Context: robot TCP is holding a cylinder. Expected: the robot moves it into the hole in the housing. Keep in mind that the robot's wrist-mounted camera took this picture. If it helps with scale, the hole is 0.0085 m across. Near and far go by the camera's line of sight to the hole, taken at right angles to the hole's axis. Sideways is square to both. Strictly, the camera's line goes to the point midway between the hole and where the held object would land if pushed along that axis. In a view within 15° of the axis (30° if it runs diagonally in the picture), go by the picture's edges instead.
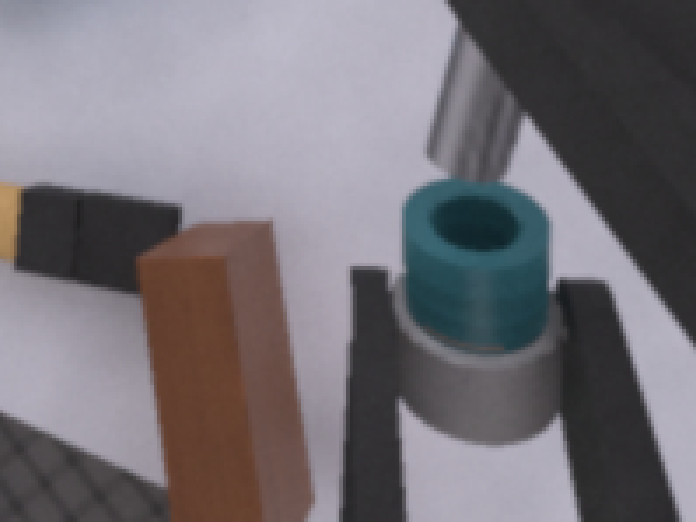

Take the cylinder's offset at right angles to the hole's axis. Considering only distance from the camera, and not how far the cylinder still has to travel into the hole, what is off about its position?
It is too far from the camera
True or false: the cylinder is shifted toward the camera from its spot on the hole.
False
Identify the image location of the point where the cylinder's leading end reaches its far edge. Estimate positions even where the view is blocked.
(465, 136)
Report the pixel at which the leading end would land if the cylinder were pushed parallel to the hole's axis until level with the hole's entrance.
(466, 210)
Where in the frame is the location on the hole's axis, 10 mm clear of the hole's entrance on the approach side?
(474, 144)
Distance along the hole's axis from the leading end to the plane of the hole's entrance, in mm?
7.0 mm
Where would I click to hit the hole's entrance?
(474, 220)
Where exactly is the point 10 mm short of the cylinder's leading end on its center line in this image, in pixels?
(488, 77)
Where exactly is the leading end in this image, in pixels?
(466, 158)
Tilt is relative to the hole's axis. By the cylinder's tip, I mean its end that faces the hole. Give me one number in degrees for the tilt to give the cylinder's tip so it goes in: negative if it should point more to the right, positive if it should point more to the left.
-12°
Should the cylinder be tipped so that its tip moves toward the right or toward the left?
Its tip should move toward the right.
